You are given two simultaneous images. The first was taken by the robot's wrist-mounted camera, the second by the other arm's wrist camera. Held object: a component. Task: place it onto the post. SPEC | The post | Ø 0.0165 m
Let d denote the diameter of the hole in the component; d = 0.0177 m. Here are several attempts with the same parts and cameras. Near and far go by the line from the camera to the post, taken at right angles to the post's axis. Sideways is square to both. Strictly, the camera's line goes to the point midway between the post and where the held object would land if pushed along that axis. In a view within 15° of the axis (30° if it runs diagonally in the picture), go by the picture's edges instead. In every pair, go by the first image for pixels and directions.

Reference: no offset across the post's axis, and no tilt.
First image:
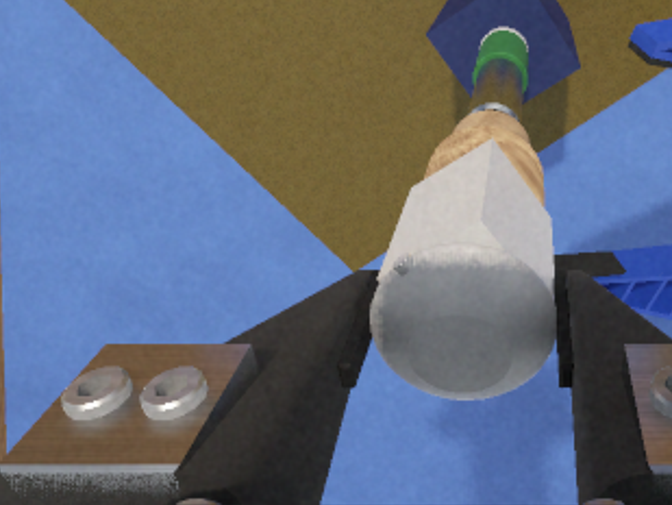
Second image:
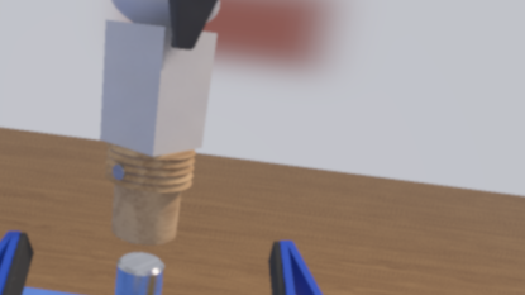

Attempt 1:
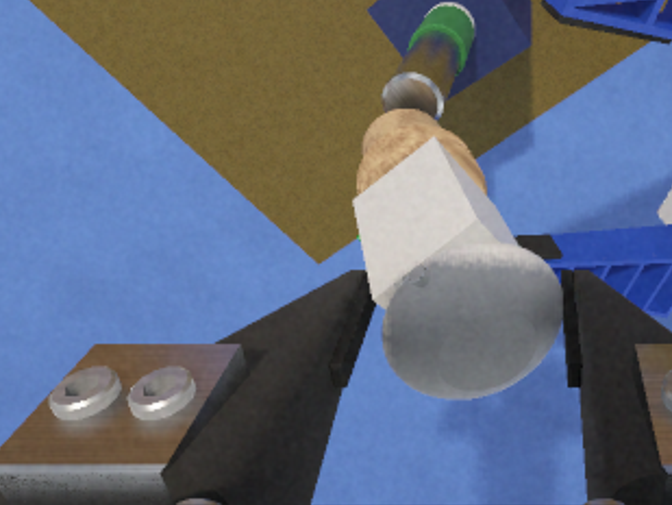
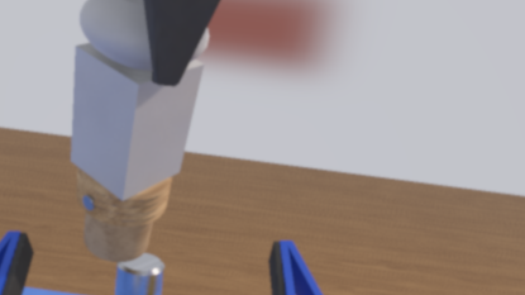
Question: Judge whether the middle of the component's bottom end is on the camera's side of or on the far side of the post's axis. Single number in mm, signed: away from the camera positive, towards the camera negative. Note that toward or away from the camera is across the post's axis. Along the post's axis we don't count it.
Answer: 8.5

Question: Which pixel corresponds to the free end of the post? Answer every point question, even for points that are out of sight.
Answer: (411, 104)

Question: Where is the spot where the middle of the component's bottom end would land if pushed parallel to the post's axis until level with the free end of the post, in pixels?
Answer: (410, 135)

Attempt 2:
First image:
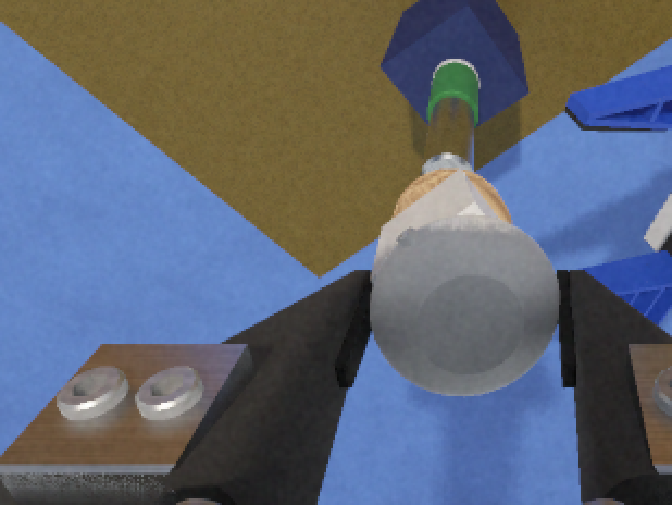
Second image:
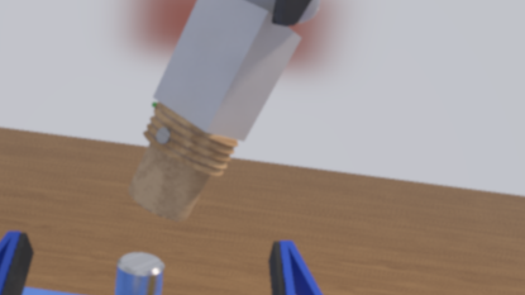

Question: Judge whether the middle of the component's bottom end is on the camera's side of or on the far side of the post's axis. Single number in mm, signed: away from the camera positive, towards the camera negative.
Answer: -3.7

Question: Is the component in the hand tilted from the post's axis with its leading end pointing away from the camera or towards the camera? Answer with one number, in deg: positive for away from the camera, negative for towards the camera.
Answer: 20

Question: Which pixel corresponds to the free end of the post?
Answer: (447, 178)

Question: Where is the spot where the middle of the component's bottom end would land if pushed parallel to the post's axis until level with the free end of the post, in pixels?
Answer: (450, 168)
